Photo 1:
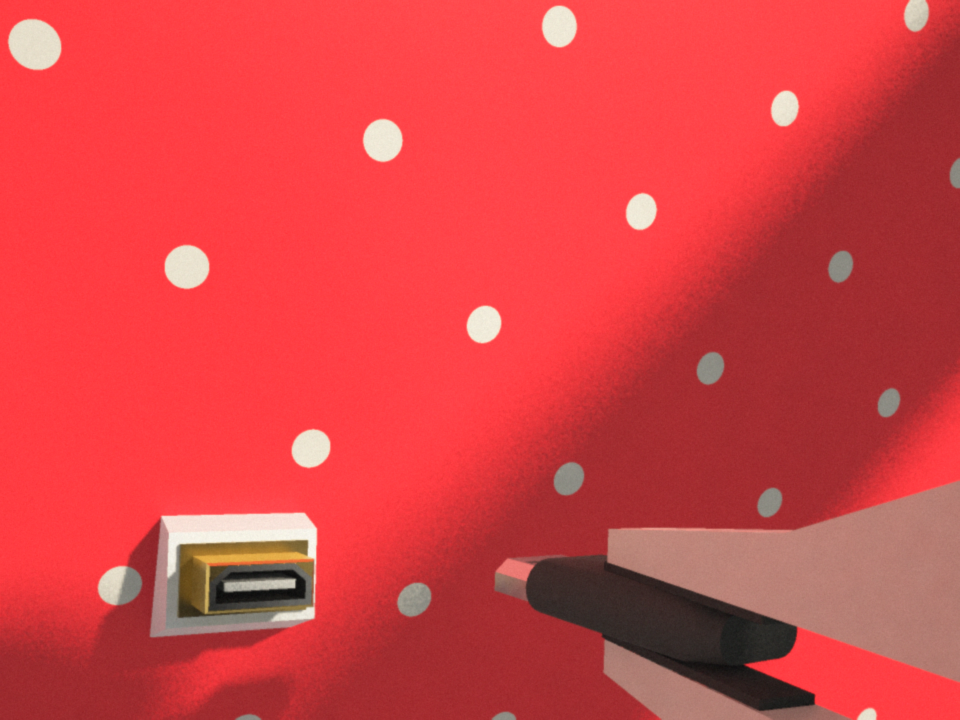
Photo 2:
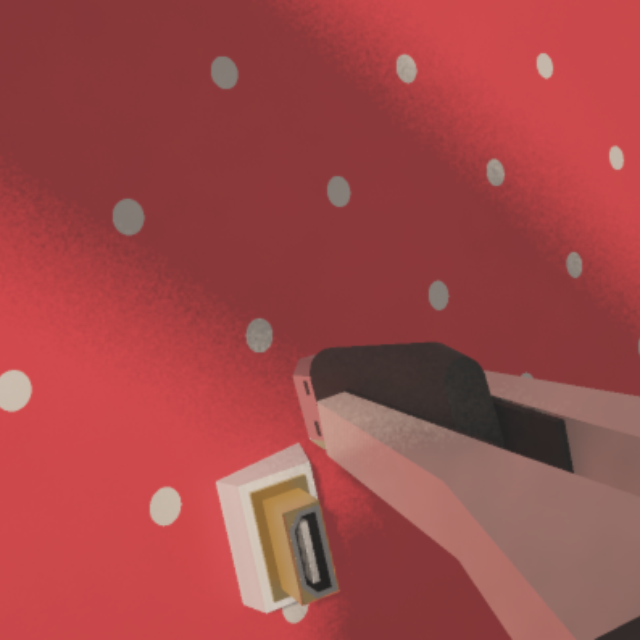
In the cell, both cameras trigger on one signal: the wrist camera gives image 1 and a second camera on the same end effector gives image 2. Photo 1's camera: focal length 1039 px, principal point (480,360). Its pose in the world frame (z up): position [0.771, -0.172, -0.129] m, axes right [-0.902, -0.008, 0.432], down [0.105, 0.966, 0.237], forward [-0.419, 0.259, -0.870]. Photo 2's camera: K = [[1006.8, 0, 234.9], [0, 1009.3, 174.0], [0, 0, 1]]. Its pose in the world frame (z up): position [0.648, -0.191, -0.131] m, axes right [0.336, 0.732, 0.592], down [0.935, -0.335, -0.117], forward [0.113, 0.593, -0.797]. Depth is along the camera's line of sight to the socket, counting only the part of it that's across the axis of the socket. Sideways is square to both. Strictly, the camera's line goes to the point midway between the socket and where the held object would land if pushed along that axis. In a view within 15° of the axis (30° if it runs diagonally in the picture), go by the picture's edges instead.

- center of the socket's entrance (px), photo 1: (261,586)
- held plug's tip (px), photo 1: (533,571)
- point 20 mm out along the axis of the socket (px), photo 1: (300,605)
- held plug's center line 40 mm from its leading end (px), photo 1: (739,630)
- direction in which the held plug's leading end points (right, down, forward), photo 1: [-0.55, 0.00, 0.83]
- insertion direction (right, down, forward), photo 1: [-0.46, 0.06, 0.89]
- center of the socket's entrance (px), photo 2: (311,553)
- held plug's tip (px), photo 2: (312,403)
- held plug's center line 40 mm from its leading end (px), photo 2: (459,411)
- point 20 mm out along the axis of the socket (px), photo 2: (362,589)
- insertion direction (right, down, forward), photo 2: [-0.34, 0.06, 0.94]
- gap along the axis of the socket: 26.5 mm
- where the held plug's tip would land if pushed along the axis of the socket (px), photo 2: (251,380)
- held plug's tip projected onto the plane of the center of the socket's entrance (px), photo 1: (455,552)
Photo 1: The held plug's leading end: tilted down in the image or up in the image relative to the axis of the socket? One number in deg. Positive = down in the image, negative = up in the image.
-1
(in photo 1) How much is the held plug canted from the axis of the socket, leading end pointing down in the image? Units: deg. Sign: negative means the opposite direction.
-1
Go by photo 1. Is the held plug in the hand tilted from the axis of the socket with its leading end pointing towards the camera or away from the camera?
towards
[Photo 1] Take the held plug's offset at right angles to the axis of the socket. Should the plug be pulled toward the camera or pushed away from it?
pulled
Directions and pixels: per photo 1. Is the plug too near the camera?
No
